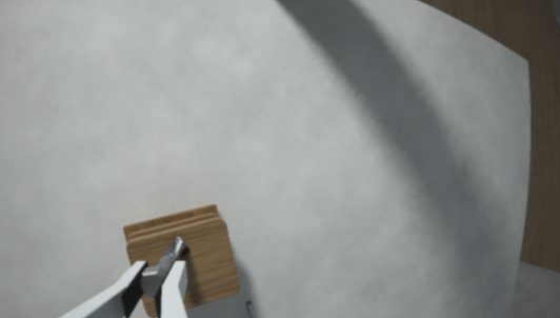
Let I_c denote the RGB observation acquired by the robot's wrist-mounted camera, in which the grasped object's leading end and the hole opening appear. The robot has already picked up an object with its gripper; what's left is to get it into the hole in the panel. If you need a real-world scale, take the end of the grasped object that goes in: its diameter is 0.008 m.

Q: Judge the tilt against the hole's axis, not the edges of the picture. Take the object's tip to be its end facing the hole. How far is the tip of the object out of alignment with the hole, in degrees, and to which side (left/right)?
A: 19 degrees, right
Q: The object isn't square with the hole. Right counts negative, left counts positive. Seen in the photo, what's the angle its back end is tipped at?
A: 19°
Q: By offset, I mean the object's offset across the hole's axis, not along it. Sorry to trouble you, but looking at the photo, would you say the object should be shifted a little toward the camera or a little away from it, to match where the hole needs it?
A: away
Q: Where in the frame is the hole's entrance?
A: (182, 251)
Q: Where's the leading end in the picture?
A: (179, 243)
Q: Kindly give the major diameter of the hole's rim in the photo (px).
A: 15
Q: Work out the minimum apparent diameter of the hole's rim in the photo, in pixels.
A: 15
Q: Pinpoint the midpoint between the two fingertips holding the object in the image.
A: (162, 271)
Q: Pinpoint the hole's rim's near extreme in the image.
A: (179, 244)
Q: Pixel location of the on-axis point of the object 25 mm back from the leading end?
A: (169, 259)
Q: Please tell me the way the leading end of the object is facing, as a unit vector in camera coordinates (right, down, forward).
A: [-0.12, -0.26, 0.96]
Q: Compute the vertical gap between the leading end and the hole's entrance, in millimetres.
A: 2.6
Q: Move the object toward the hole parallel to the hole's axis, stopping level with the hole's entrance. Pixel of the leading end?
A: (178, 242)
